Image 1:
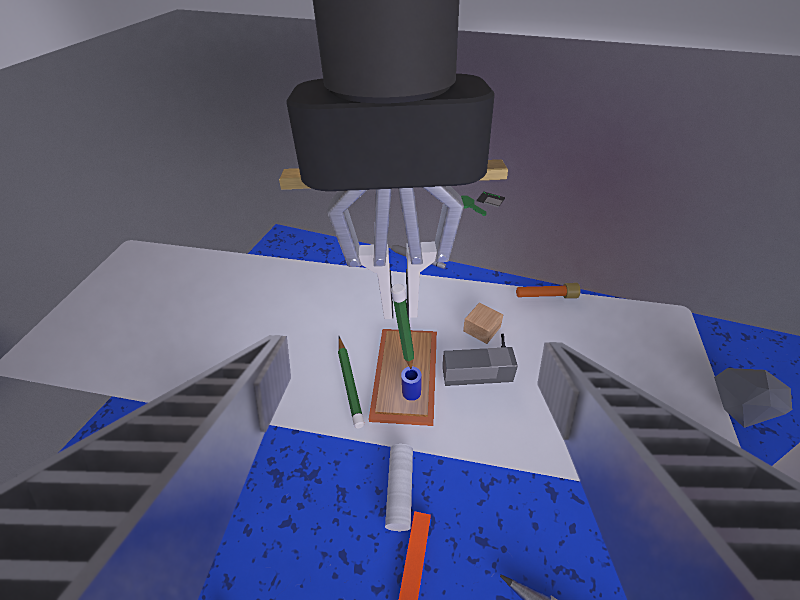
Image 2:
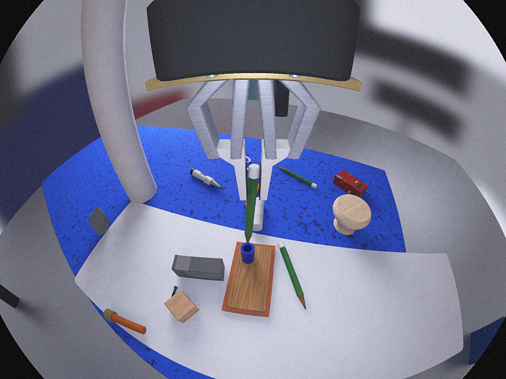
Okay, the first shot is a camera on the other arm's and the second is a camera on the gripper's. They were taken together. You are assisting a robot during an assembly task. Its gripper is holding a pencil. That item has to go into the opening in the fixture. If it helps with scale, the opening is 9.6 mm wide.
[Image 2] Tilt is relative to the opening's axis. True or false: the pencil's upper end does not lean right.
false
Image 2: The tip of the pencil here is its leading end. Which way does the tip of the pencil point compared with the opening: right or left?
Left
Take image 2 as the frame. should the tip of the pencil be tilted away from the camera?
yes
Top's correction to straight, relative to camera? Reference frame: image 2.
4° toward the camera.
